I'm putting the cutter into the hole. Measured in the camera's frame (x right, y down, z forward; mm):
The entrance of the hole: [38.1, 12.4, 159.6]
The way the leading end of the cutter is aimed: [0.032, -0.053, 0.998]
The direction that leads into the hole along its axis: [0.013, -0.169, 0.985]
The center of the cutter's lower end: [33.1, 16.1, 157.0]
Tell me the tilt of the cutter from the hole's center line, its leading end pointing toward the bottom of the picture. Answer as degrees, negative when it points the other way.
+7
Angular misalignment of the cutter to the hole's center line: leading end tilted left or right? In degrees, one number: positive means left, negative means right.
-1
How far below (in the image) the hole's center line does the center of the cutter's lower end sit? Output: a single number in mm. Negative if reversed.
+3
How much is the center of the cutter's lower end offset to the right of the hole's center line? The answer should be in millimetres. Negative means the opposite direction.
-5
